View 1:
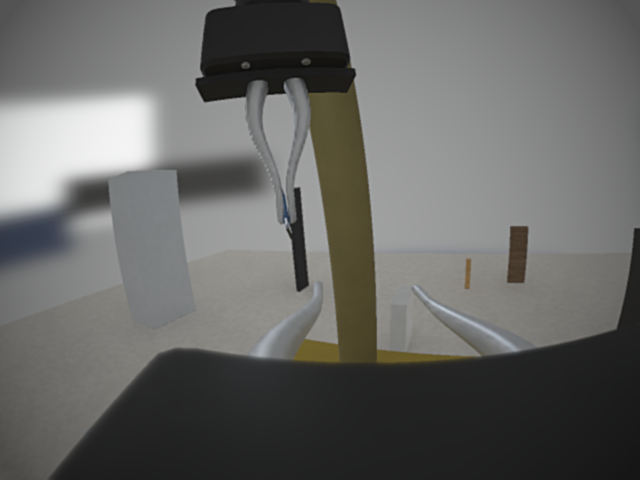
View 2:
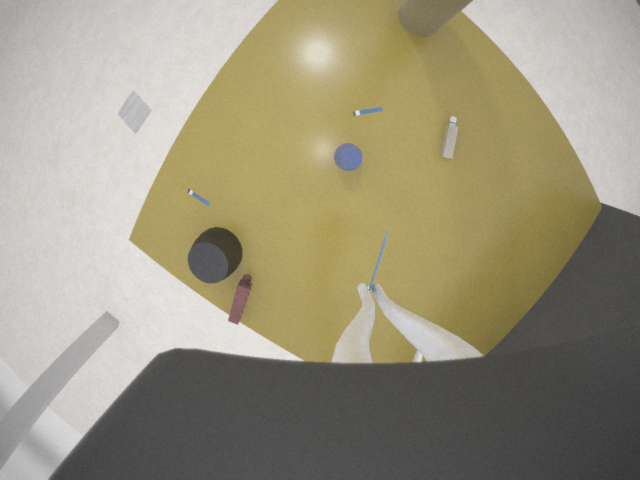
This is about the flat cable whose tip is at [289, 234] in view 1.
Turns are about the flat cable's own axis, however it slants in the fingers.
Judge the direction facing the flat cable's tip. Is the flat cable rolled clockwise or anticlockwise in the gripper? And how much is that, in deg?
17° anticlockwise

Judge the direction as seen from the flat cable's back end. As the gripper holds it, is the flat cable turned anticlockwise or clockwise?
Clockwise

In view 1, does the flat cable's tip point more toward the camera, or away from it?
Toward

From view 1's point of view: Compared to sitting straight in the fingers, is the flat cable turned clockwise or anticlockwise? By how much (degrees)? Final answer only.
17° anticlockwise
